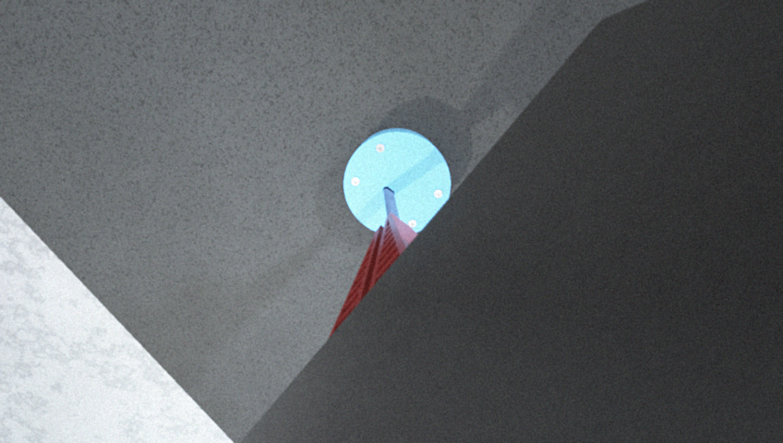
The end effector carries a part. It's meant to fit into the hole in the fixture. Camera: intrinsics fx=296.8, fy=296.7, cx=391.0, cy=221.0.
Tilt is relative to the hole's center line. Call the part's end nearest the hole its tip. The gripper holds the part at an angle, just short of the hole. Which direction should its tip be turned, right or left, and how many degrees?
Right, 5 degrees
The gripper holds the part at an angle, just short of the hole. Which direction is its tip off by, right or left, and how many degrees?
Left, 5 degrees
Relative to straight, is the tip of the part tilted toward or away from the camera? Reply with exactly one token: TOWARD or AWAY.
TOWARD
